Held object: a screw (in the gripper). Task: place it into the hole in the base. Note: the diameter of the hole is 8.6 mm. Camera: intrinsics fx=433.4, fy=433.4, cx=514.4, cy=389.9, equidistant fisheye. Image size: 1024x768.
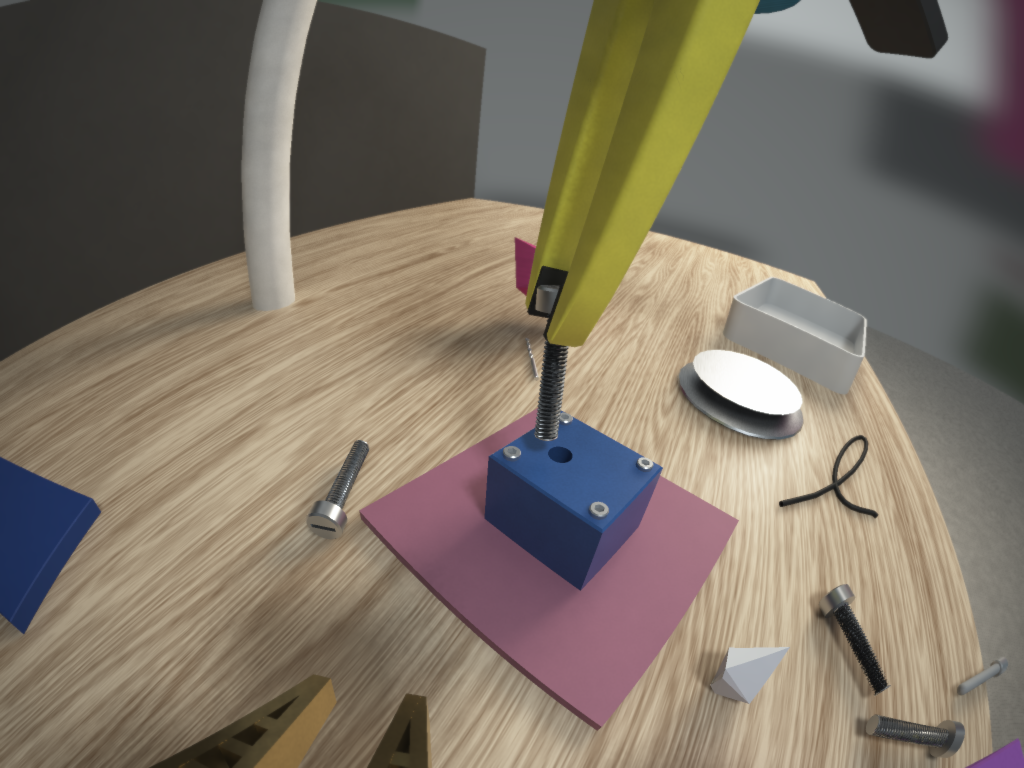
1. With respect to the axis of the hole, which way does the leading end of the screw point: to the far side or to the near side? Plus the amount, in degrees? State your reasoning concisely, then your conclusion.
Leading end at (545, 436)
30 mm back along its center line: (556, 348)
If it were straight, that would be at (558, 356)
The difference has a component of 9.9 px to the far side
At about 1.49 px/mm, that's 9.9 / 1.49 = 6.6 mm
Its top leans asin(6.6 / 30) = 13° that way, so its leading end points to the near side
=> Near side, 13 deg
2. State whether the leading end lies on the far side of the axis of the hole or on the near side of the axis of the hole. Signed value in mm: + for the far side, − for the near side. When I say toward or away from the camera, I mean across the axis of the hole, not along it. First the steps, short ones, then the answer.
Leading end at (545, 436), hole at (560, 454)
Gap along the axis ≈ 7.9 mm
Pushed straight in, it lands at (542, 454)
Its miss has a component of 2.7 px to the near side
Scale that way ≈ 1.87 px/mm
Offset = 2.7 / 1.87 = 1.4 mm
=> -1.4
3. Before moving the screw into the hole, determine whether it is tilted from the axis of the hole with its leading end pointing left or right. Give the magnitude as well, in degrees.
Right, 3 deg
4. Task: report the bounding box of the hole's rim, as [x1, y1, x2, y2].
[548, 446, 572, 462]
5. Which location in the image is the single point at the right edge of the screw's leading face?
(557, 438)
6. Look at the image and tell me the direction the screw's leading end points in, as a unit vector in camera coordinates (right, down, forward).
[-0.08, 0.94, 0.33]
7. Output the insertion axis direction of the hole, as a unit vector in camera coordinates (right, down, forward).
[-0.09, 0.84, 0.54]
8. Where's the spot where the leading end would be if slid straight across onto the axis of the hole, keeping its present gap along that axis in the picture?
(563, 436)
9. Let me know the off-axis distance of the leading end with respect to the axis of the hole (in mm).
6.1 mm
